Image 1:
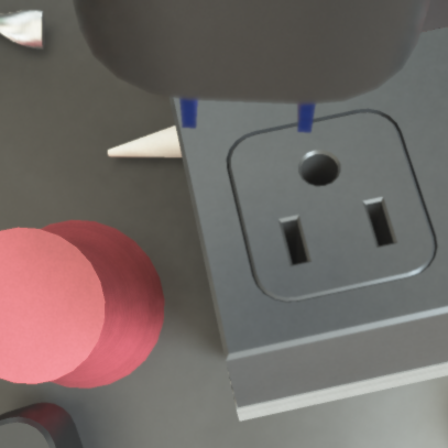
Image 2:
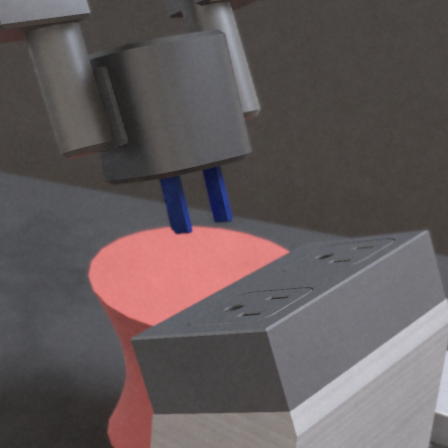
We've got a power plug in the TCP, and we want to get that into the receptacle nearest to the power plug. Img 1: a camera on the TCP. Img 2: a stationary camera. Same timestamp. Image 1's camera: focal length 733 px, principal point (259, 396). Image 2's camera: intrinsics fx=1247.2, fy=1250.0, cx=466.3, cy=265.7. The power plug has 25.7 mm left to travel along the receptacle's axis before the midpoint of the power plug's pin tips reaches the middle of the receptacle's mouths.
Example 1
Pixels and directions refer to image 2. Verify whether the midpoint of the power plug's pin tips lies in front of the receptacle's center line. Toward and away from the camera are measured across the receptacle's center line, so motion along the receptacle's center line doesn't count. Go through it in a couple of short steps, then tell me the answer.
Image 2: leading end at (192, 228), receptacle at (250, 306)
Image 1: leading end at (248, 72), receptacle at (328, 201)
Let g be the gap along the axis, d the offset away from image 2's camera, and s the offset to the right in image 2
s ≈ -8.8 mm
In image 2 it looks 23.8 mm out along the axis: 0.97 g + 0.23 d = 23.8
In image 1 it looks 13.7 mm out along the axis: 0.54 g + 0.73 d - 0.41 s = 13.7
Solving: g = 25.8 mm, d = -5.2 mm
Answer: Yes
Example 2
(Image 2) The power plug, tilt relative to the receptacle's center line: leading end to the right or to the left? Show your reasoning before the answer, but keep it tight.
Leading end at (192, 228)
30 mm back along its center line: (166, 115)
If it were straight, that would be at (159, 117)
The difference has a component of 6.7 px to the right
At about 3.95 px/mm, that's 6.7 / 3.95 = 1.7 mm
Its rear end leans asin(1.7 / 30) = 3° that way, so its leading end points to the left
Answer: Left
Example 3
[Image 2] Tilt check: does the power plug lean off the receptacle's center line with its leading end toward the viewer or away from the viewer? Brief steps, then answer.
If it were straight, the power plug would be seen about 81° from end-on
It's seen about 84° from end-on
Its rear end leans 84 - 81 = 3° away from the viewer, so its leading end points toward the viewer
Answer: Toward
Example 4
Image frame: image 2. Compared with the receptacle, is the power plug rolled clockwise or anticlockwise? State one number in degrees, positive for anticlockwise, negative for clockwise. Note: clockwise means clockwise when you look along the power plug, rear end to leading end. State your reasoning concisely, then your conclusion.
Across its leading end, its midline runs from (170, 235) to (214, 222)
Matched to the receptacle, that would run from (174, 234) to (210, 222)
So it's rolled about 13° clockwise
Answer: -13
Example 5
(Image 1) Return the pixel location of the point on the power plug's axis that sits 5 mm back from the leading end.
(249, 38)
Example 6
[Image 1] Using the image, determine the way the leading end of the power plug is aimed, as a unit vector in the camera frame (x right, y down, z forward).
[-0.04, 0.33, 0.94]
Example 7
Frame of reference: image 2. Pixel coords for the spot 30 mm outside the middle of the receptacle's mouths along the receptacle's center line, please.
(220, 201)
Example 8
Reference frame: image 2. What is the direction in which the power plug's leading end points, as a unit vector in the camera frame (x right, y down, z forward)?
[0.19, 0.97, 0.17]
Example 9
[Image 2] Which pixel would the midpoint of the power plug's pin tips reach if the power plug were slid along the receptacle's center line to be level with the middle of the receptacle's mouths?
(220, 319)
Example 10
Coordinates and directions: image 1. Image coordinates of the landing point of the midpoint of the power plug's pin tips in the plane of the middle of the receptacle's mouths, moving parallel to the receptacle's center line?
(259, 199)
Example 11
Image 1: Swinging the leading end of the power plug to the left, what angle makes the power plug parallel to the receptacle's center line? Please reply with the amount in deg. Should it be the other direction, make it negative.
-5
